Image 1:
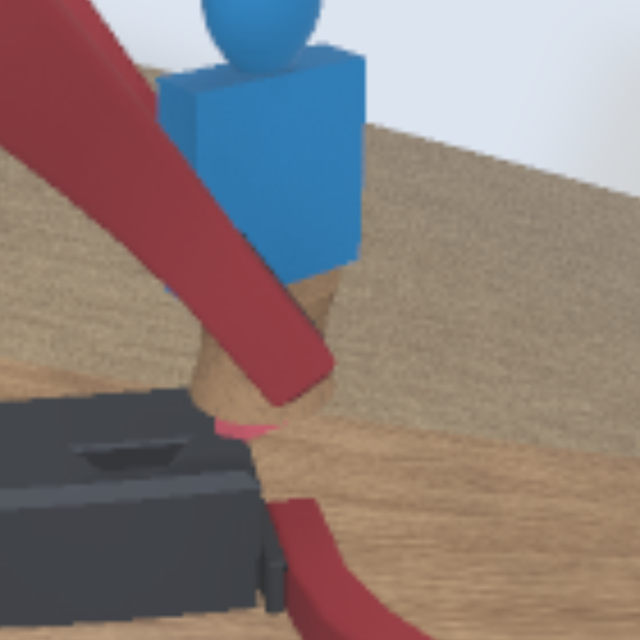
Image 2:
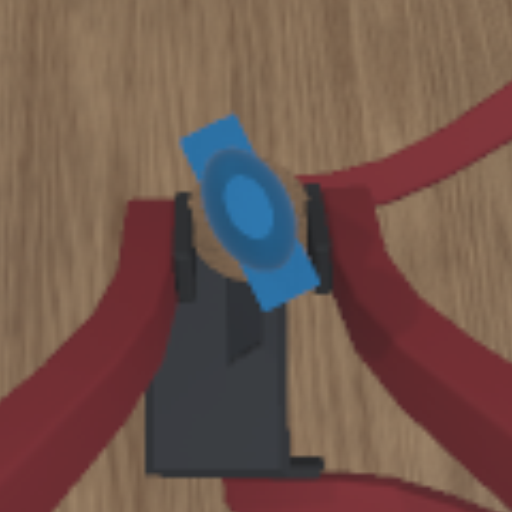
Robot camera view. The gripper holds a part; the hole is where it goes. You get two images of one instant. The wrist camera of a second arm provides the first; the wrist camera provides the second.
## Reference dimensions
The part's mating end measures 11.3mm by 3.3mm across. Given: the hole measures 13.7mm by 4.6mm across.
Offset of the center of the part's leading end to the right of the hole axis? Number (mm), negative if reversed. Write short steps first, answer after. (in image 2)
Tip at [249, 221], hole at [244, 319]
Gap along the axis ≈ 3.3 mm
Pushed straight in, it lands at [249, 222]
Its miss has a component of 4.9 px to the right
Scale that way ≈ 6.46 px/mm
Offset = 4.9 / 6.46 = 0.8 mm
Answer: +0.8
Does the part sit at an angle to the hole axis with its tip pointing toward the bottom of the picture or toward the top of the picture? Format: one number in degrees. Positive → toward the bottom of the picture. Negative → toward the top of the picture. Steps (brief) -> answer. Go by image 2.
Tip at [249, 221]
50 mm back along its center line: [248, 210]
If it were straight, that would be at [248, 210]
The difference has a component of 0.0 px toward the bottom of the picture
At about 9.38 px/mm, that's 0.0 / 9.38 = 0.0 mm
Its back end leans asin(0.0 / 50) = 0° that way
Answer: 0
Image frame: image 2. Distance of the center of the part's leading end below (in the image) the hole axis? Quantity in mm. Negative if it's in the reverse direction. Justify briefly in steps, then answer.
Tip at [249, 221], hole at [244, 319]
Gap along the axis ≈ 3.3 mm
Pushed straight in, it lands at [249, 222]
Its miss has a component of 97.1 px toward the top of the picture
Scale that way ≈ 6.3 px/mm
Offset = 97.1 / 6.3 = 15.4 mm
Answer: -15.4
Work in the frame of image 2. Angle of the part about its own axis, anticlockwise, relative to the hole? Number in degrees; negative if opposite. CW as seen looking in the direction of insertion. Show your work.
Across its tip, its midline runs from [240, 226] to [258, 217]
Matched to the hole, that would run from [239, 222] to [259, 221]
So it's rolled about 26° anticlockwise
Answer: +26
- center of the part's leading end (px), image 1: [261, 425]
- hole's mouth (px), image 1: [133, 455]
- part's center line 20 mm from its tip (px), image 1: [264, 275]
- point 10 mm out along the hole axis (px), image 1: [129, 385]
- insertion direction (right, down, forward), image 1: [0.06, 0.93, 0.37]
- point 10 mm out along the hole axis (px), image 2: [244, 324]
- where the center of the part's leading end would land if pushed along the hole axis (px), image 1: [261, 447]
